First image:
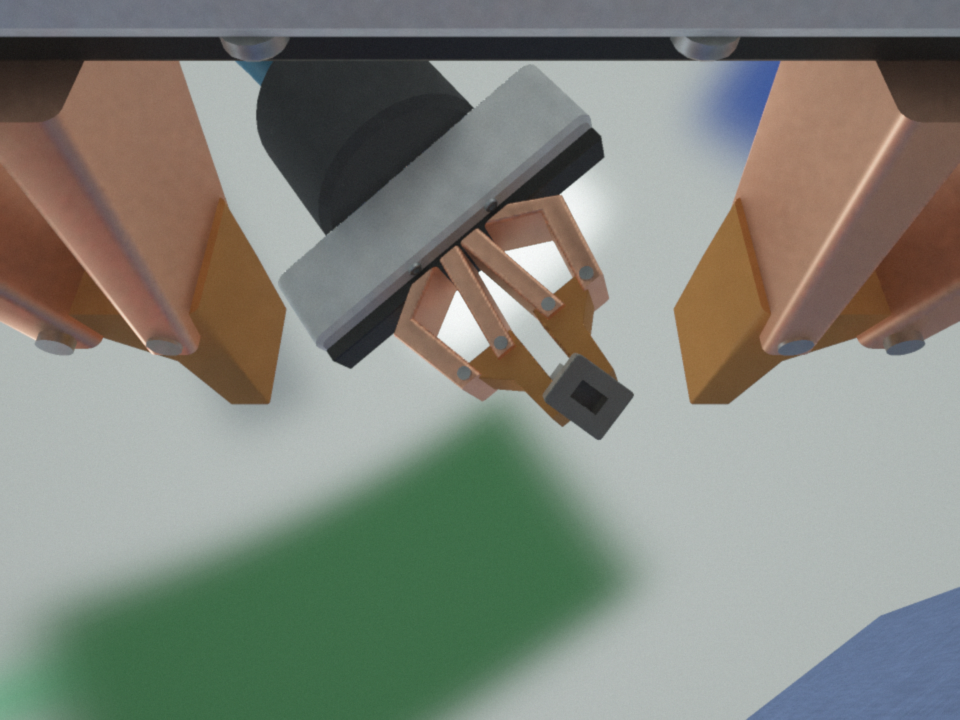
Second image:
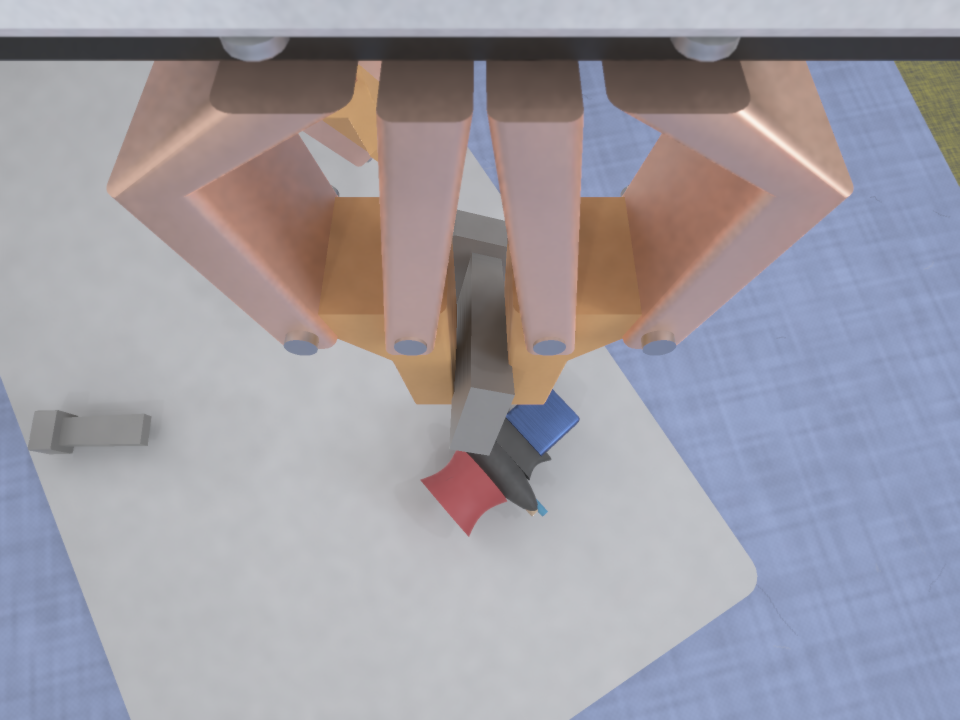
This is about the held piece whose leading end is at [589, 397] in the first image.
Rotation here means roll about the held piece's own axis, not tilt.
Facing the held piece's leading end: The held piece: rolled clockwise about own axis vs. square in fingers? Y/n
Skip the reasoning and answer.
no

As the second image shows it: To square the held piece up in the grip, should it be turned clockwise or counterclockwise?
counterclockwise

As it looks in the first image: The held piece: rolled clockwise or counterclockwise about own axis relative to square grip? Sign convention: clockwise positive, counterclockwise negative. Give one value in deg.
-15

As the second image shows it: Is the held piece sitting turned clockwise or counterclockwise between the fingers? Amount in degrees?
clockwise, 15°

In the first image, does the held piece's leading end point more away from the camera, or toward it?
toward
